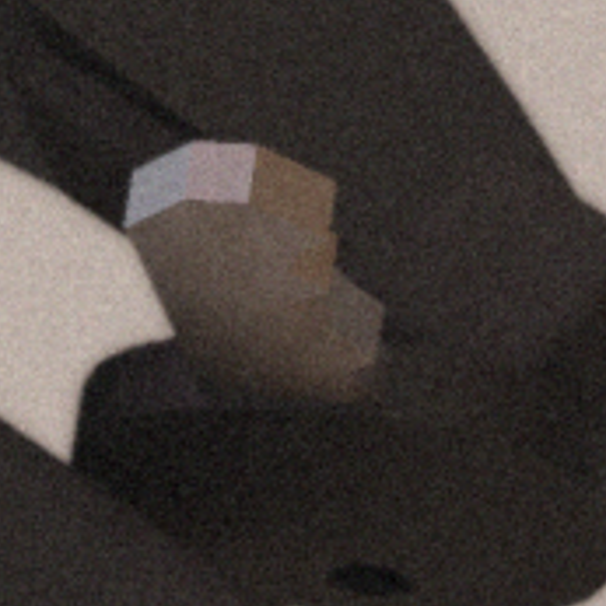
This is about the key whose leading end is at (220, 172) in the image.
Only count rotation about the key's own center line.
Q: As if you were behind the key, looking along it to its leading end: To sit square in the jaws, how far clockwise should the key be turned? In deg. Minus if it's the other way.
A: -31
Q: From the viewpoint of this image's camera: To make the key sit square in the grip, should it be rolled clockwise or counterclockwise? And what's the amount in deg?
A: Clockwise, 31°
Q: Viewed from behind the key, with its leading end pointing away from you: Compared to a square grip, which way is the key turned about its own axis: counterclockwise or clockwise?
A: Clockwise
